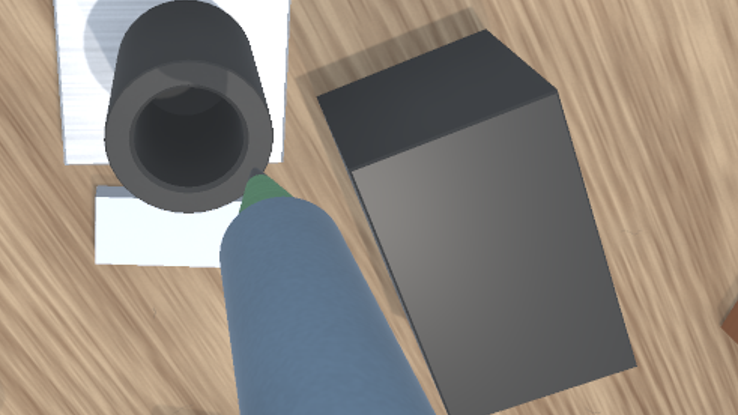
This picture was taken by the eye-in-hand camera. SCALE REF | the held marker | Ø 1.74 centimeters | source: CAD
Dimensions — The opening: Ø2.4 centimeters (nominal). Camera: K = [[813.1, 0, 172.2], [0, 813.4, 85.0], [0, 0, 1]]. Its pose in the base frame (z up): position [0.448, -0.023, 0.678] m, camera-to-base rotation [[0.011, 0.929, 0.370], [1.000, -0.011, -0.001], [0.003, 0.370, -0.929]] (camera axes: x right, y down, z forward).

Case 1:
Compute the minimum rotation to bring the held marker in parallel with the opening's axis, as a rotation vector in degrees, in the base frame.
[0, 10, 0]

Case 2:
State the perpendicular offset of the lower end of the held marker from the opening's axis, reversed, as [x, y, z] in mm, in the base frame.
[6.4, -11.6, 0.0]

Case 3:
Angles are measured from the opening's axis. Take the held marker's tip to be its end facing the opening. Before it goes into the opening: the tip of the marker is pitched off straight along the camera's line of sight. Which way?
Away from the lens

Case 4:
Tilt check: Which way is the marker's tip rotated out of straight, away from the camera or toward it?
The tip is rotated 10° away from the camera.

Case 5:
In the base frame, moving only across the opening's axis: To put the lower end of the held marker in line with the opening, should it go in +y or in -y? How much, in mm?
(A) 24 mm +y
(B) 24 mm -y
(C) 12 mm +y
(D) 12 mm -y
D

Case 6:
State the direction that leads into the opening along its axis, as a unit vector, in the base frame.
[0.00, 0.00, -1.00]

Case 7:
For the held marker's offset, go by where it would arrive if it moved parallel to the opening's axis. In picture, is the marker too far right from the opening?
Yes

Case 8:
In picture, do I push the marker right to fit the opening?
No

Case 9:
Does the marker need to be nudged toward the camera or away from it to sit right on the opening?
Away from it

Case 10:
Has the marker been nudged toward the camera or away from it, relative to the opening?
Toward it

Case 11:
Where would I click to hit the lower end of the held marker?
(255, 172)

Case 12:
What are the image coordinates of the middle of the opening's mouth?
(188, 140)

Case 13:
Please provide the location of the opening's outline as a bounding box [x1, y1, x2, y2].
[133, 89, 243, 188]

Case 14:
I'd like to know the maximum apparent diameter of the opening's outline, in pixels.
111

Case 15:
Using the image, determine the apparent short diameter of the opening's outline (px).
99

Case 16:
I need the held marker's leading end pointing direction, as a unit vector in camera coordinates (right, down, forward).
[0.00, -0.21, 0.98]

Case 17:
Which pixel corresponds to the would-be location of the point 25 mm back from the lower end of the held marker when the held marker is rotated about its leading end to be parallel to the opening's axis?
(271, 248)

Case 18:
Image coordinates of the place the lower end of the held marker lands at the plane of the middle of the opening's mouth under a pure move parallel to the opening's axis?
(243, 112)
